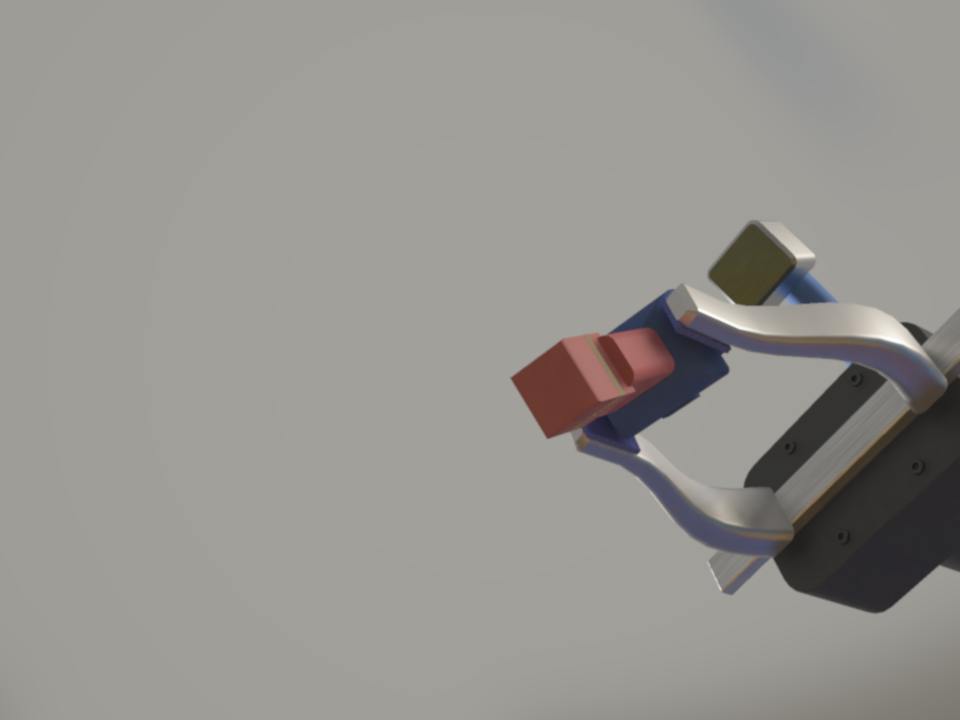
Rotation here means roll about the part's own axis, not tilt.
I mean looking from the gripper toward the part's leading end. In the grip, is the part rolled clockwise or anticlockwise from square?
Anticlockwise

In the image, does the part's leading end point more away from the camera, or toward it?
Toward

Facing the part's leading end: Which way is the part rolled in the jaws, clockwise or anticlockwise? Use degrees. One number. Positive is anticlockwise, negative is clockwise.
-13
